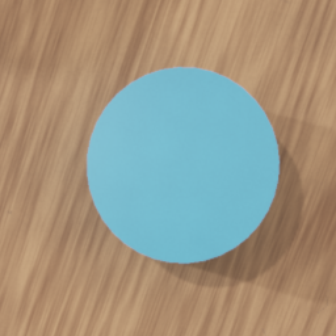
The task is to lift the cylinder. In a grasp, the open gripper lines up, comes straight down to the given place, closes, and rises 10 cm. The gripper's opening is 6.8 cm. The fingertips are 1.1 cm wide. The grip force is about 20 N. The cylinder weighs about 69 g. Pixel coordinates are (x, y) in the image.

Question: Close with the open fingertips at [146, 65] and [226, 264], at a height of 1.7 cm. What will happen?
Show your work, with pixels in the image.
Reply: Way in: clear.
The fingers overlap it by 1.2 cm from their tips.
Width at the pads: 5.7 cm
Once gripped, the pads press on it head-on.
Weight: about 69 g
Center of mass: [181, 172], 0.2 cm horizontally from the middle of where it's gripped
The pads can hold that.
Answer: It's held firmly, and lifts cleanly.
